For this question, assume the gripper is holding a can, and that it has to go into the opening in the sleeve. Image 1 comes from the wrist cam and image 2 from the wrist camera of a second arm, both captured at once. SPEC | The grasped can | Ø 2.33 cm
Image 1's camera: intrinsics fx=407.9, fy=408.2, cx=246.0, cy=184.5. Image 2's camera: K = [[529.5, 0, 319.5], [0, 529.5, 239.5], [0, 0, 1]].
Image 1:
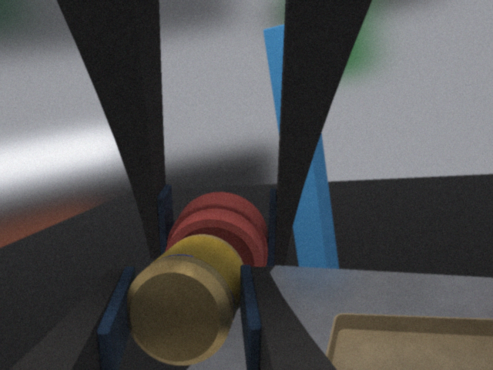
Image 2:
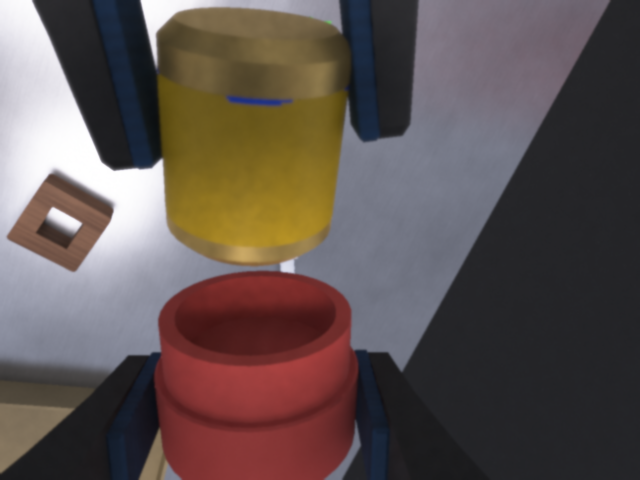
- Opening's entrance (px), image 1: (213, 265)
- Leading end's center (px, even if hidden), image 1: (205, 274)
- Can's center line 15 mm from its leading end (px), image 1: (191, 293)
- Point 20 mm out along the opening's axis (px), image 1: (203, 300)
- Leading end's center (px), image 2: (249, 228)
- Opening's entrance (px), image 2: (256, 310)
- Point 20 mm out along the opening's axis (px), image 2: (253, 196)
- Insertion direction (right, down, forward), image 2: [-0.02, 0.93, 0.37]
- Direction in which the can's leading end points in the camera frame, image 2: [-0.10, 0.85, 0.52]
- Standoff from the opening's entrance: 17.0 mm
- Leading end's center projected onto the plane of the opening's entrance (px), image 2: (253, 330)
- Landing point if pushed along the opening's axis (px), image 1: (213, 247)

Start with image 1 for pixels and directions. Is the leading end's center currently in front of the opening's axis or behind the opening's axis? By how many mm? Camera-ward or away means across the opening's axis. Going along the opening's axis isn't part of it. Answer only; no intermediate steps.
6.1 mm in front

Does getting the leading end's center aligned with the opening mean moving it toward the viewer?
No

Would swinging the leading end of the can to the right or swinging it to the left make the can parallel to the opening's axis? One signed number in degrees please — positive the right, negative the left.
-7

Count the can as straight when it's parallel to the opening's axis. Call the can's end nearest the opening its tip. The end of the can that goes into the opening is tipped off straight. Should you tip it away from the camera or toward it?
toward

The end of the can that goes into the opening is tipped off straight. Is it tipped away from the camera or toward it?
away

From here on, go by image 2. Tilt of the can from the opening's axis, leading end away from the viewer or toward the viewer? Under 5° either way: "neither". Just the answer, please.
Away

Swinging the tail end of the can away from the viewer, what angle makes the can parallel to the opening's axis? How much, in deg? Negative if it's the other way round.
10
